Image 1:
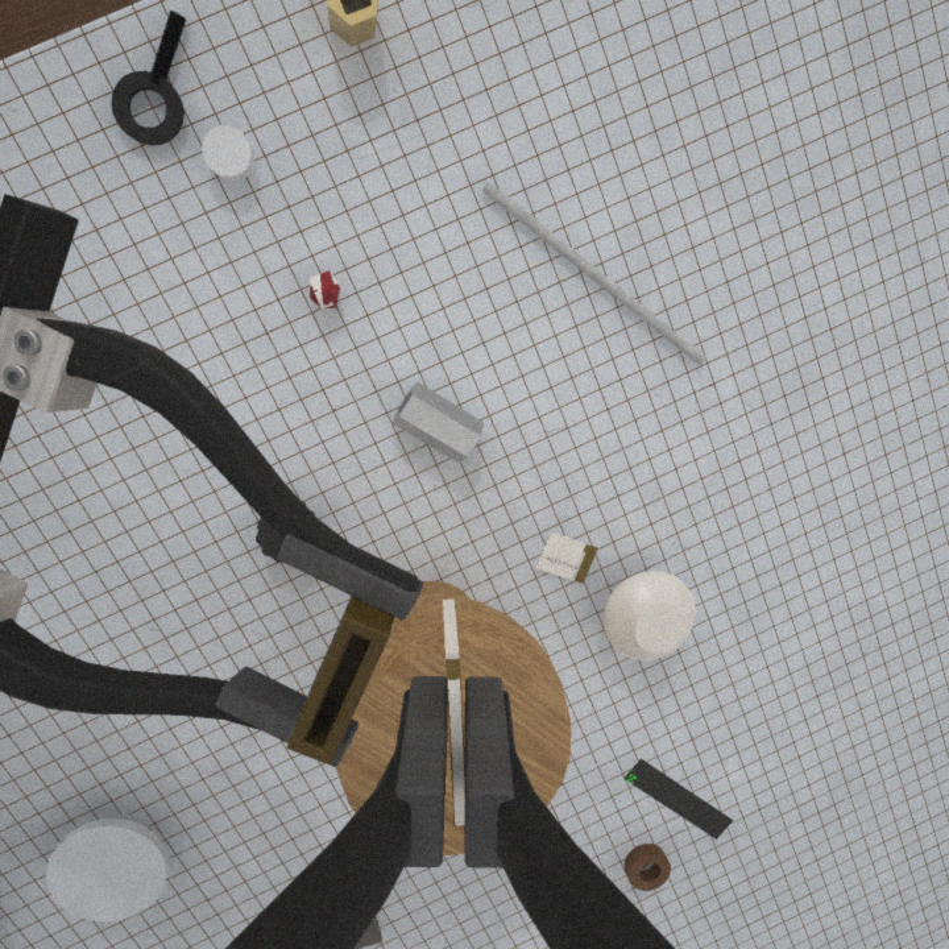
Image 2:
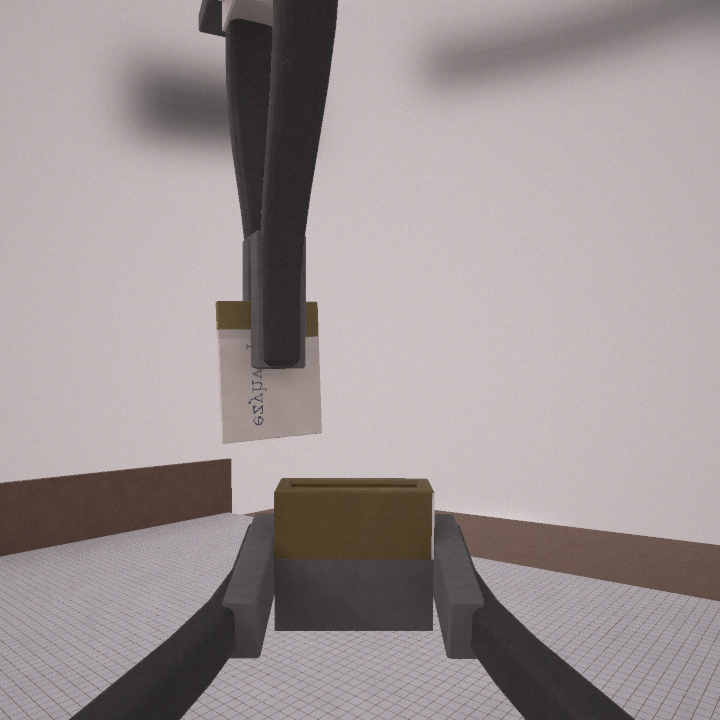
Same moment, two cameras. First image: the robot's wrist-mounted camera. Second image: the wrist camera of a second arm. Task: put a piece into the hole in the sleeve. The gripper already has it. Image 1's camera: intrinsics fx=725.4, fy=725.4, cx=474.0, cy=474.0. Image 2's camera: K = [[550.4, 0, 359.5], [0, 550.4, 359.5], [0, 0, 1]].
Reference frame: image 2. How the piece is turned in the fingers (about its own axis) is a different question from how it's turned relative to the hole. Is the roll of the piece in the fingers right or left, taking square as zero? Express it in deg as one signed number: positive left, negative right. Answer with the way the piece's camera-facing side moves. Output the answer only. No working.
-3
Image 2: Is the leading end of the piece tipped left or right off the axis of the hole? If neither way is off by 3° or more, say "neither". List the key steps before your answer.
Leading end at (273, 437)
10 mm back along its center line: (271, 395)
If it were straight, that would be at (273, 395)
The difference has a component of 1.6 px left
At about 4.31 px/mm, that's 1.6 / 4.31 = 0.4 mm
Its tail end leans asin(0.4 / 10) = 2° that way, so its leading end points right
So: neither
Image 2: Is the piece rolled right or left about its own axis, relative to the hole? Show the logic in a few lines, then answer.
Across its leading end, its midline runs from (222, 443) to (320, 432)
Matched to the hole, that would run from (222, 439) to (324, 436)
So it's rolled about 27° right
So: right
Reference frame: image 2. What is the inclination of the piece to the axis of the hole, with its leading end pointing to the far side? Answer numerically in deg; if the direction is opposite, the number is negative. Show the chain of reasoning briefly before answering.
Leading end at (273, 437)
10 mm back along its center line: (271, 395)
If it were straight, that would be at (273, 395)
The difference has a component of 0.2 px to the far side
At about 0.59 px/mm, that's 0.2 / 0.59 = 0.3 mm
Its tail end leans asin(0.3 / 10) = 2° that way, so its leading end points to the near side
So: -2
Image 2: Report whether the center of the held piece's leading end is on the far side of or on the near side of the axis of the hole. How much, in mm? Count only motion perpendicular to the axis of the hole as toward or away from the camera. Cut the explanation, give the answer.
18.2 mm to the far side
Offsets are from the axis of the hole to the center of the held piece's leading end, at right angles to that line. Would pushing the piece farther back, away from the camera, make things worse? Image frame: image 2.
Yes
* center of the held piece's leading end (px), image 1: (451, 658)
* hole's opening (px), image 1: (336, 693)
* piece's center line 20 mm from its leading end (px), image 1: (454, 712)
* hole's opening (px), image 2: (354, 483)
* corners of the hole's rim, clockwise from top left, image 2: (292, 481), (416, 481), (418, 486), (290, 486)
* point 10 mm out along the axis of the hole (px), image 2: (354, 435)
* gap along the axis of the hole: 6.2 mm
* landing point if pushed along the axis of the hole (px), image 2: (273, 463)
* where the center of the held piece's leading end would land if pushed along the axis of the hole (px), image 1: (451, 644)
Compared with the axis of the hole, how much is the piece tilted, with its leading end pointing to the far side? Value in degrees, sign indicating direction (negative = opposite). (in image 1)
2
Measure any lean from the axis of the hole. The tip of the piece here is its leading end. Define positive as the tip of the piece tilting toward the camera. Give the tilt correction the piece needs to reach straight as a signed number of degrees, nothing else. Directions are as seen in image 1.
2
